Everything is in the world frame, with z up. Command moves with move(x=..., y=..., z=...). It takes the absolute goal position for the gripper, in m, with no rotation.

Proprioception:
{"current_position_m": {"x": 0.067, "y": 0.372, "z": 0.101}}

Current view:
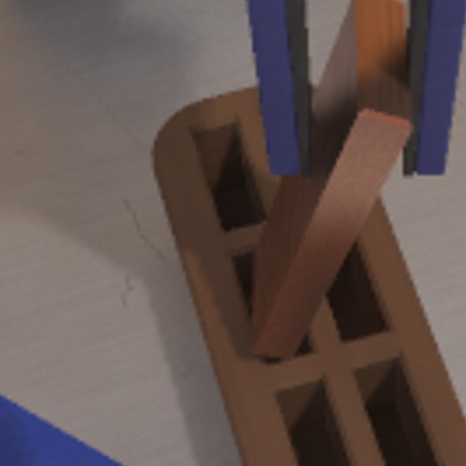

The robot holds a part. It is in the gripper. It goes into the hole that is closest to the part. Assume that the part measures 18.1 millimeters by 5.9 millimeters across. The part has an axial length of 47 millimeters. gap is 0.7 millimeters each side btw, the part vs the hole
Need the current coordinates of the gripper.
{"x": 0.067, "y": 0.372, "z": 0.101}
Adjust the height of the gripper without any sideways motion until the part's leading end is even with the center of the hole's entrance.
move(x=0.067, y=0.372, z=0.098)
